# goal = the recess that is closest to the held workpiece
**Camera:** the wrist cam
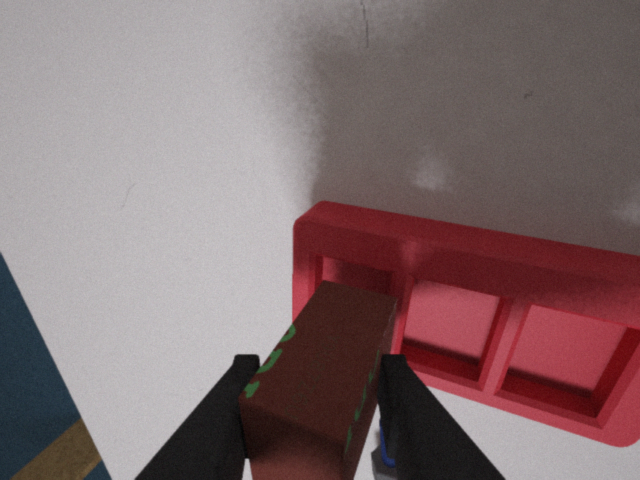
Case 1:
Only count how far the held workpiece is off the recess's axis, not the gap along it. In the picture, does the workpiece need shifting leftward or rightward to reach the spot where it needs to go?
It needs shifting leftward.
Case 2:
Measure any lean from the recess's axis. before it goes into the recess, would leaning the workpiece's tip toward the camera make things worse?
yes
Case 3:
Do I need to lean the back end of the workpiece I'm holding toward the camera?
Yes.
